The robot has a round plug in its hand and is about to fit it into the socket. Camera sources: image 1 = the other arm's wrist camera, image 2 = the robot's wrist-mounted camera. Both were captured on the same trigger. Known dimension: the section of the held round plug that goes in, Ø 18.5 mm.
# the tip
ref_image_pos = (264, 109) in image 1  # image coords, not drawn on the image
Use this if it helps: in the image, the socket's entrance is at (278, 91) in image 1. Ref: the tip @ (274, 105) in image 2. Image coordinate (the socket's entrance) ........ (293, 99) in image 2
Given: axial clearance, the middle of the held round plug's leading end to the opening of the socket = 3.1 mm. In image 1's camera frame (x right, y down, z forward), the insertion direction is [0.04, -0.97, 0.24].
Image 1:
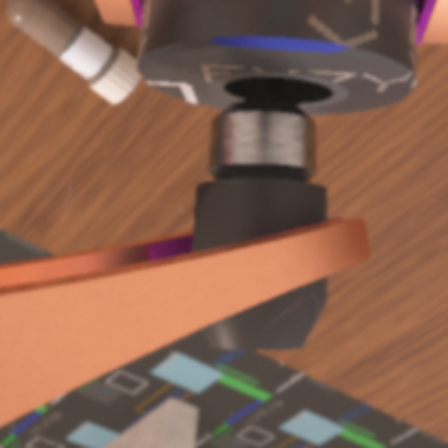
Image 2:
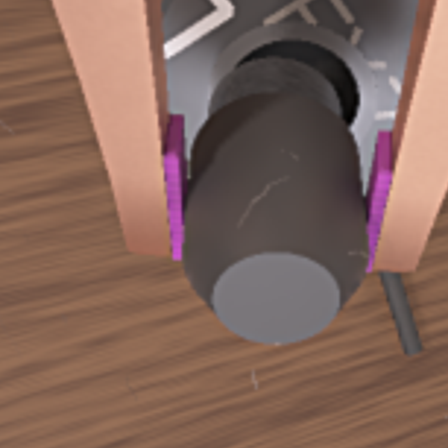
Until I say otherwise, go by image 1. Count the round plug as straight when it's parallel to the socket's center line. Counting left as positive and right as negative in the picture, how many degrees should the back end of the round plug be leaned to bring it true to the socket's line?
2°

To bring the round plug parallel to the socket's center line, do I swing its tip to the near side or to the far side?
Near side

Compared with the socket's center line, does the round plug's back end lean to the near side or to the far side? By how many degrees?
Near side, 2°

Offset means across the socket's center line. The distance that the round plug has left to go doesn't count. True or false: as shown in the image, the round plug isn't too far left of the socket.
False

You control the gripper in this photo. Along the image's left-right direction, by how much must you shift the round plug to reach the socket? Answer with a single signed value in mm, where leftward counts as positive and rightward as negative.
-2.2 mm

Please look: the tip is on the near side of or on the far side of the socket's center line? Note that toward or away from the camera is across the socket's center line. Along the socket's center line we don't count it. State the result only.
Far side

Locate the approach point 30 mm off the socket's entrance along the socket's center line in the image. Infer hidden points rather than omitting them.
(268, 267)

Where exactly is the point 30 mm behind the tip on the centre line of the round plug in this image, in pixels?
(259, 286)

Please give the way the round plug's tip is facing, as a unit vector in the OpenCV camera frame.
[0.01, -0.96, 0.28]

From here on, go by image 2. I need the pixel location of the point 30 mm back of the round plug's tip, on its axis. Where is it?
(276, 245)

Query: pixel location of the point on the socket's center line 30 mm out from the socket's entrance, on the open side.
(286, 235)

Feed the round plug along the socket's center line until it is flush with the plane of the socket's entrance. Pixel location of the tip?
(275, 93)

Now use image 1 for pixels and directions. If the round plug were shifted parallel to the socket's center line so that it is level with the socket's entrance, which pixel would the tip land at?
(265, 92)
